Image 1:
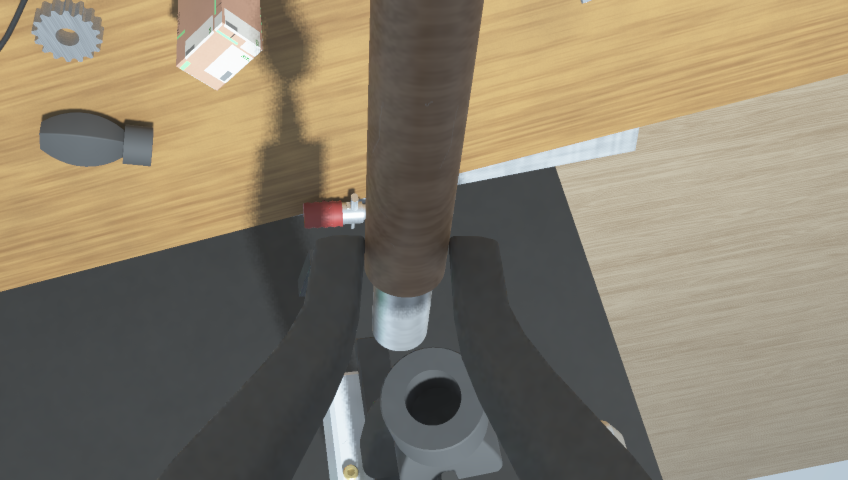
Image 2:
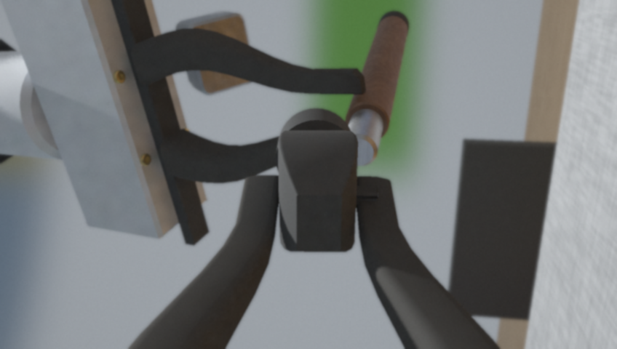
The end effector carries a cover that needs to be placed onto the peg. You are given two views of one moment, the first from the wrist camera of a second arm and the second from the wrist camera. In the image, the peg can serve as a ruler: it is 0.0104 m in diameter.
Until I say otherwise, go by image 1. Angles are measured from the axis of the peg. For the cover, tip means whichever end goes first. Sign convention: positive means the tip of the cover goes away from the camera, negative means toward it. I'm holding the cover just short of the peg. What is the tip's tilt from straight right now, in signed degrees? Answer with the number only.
-14.5
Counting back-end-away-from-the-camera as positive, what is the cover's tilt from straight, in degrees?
14.5 degrees
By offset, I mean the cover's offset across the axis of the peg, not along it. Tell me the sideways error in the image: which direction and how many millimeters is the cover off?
Right, 7.8 mm
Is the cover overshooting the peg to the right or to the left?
right
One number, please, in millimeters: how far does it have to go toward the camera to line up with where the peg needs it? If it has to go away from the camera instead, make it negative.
-9.1 mm
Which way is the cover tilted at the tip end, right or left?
Left
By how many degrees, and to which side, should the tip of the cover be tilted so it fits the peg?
8.1° to the right
